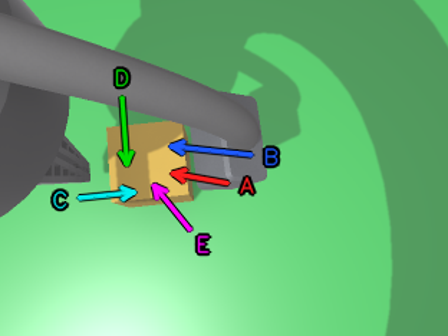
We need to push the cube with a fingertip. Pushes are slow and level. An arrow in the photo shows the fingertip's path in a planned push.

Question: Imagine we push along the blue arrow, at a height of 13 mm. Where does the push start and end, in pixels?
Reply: From (251, 154) to (171, 146)

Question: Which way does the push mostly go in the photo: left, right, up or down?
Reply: left

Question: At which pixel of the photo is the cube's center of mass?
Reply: (153, 167)

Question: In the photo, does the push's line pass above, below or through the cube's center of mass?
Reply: Above it

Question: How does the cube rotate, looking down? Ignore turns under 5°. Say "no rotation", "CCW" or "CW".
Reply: CCW
